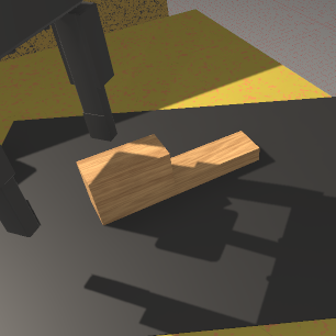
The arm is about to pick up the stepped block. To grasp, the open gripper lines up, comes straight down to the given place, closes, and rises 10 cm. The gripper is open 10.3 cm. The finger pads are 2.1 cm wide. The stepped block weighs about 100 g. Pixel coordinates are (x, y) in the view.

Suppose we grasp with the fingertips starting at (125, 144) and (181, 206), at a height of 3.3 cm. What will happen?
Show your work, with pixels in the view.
Way in: clear.
The fingers overlap it by 1.6 cm from their tips.
Width at the pads: 3.3 cm
Once gripped, the pads press on it head-on.
Weight: about 100 g
Center of mass: (154, 173), 0.7 cm horizontally from the middle of where it's gripped
The pads can hold that.
Answer: It's held firmly, and lifts cleanly.
